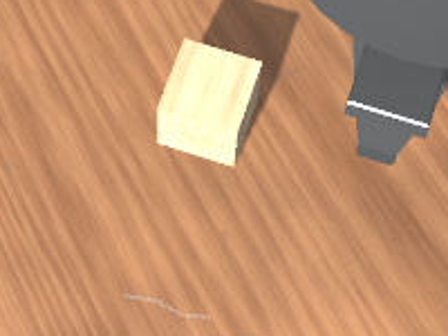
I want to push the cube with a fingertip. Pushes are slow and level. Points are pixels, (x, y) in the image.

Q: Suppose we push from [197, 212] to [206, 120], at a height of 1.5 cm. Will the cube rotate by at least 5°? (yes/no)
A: no
